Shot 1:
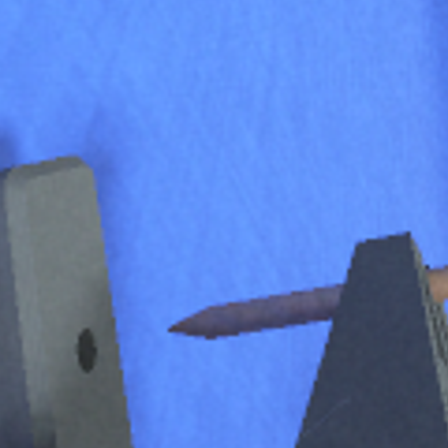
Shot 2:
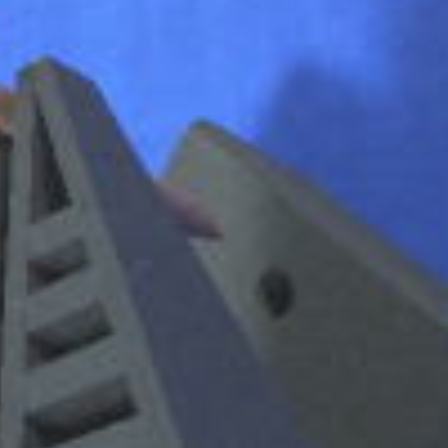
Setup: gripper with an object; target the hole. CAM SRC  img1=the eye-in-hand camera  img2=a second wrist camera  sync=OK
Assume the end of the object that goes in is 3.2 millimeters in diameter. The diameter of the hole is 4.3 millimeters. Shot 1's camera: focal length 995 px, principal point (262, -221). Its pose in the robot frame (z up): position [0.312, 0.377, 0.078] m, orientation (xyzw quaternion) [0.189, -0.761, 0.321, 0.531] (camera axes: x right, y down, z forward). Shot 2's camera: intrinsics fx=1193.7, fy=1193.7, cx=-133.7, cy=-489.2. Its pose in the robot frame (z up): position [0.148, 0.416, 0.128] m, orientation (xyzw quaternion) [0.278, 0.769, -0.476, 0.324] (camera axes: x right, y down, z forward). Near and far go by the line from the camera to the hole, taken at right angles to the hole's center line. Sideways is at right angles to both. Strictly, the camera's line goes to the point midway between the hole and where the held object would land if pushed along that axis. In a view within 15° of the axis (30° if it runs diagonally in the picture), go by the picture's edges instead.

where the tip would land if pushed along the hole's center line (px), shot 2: (283, 269)
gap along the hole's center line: 8.9 mm
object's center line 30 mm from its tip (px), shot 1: (437, 284)
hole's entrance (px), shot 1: (86, 350)

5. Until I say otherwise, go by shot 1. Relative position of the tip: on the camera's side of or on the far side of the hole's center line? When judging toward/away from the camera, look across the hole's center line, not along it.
far side

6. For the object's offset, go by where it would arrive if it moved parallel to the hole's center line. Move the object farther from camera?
No

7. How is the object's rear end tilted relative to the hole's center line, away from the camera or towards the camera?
away

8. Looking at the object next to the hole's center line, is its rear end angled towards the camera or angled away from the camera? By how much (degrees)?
away, 2°
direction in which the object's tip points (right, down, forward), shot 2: [0.74, 0.58, 0.34]
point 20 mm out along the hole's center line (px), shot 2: (131, 219)
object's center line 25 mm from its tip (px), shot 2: (40, 129)
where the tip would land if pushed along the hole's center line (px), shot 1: (95, 342)
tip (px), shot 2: (222, 237)
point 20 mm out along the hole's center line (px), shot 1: (257, 320)
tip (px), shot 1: (168, 329)
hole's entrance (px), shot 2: (274, 292)
